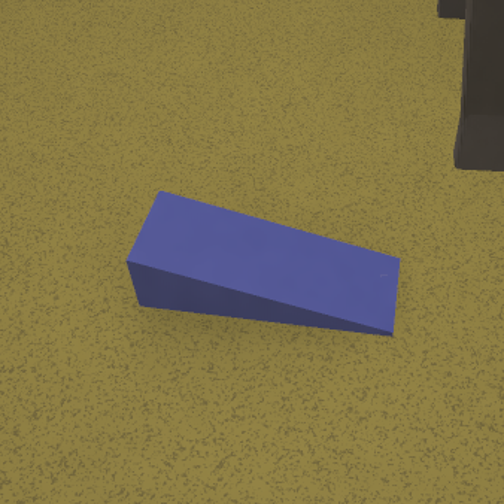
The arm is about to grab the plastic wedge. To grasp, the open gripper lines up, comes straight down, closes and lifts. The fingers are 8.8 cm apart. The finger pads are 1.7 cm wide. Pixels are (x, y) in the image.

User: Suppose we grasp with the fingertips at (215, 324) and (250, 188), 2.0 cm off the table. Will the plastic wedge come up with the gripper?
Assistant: Yes.
